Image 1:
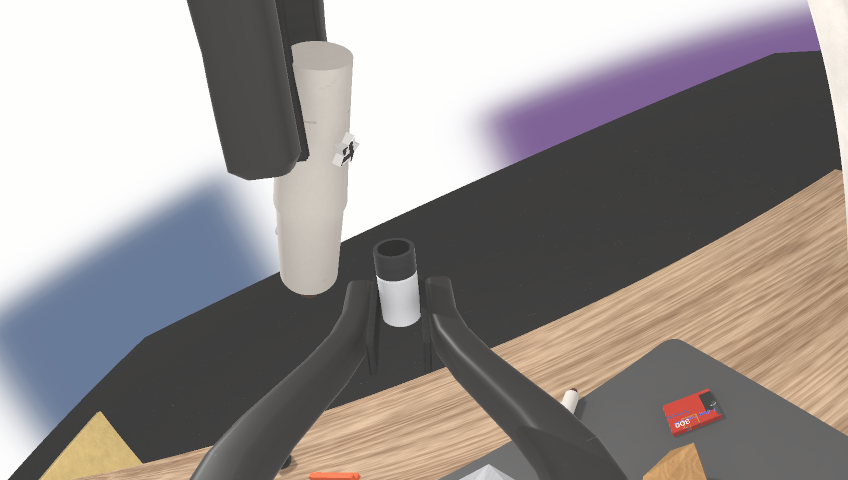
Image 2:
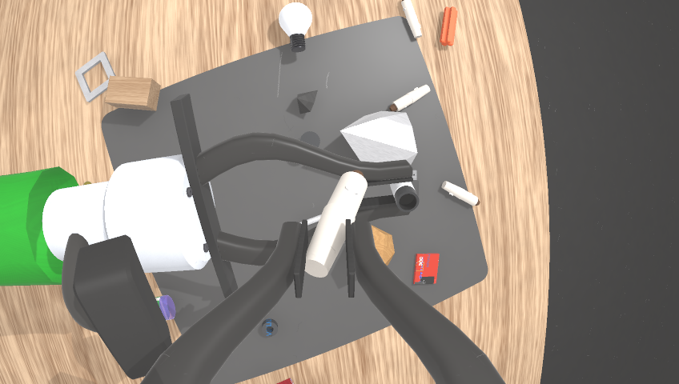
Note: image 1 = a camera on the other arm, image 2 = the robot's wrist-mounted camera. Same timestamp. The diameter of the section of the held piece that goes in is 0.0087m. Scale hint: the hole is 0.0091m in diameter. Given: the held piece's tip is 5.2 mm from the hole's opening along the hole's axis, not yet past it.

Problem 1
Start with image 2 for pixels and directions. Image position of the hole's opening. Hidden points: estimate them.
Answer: [407, 201]
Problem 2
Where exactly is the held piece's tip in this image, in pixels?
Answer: [357, 174]
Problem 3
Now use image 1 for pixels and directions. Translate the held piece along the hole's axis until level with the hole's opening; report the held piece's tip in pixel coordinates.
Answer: [313, 306]
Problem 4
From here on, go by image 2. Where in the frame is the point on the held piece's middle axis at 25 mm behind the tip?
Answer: [341, 210]
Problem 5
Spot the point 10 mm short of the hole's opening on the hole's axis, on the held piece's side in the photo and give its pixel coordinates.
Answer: [411, 211]
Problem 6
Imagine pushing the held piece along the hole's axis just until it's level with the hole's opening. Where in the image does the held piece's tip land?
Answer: [356, 170]
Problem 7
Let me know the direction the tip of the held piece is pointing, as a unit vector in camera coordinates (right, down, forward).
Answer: [0.31, -0.63, 0.72]
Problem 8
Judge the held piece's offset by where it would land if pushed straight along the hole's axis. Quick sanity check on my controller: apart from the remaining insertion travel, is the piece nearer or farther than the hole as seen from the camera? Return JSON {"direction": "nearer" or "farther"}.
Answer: {"direction": "nearer"}
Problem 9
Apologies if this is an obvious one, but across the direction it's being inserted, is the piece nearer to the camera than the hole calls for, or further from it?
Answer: nearer
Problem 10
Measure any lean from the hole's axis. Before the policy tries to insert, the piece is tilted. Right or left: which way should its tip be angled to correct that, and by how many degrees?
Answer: Left, 23 degrees
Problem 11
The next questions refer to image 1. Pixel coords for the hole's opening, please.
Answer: [393, 247]
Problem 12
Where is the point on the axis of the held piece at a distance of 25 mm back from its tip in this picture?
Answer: [309, 209]
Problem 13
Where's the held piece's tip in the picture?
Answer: [308, 287]
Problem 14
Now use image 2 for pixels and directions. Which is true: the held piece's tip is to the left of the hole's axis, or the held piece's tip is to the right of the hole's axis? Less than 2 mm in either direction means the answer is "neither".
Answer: Left
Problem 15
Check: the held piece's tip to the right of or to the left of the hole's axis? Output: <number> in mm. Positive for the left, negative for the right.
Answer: 19
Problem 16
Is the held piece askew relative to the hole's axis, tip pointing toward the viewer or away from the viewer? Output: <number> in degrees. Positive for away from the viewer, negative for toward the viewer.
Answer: -10
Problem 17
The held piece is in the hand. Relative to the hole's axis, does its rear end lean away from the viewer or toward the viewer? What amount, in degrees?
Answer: Away, 10°
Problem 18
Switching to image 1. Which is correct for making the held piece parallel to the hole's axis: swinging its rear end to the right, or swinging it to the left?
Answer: Left
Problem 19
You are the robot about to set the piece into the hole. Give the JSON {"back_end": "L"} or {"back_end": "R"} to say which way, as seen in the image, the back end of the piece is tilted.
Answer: {"back_end": "R"}
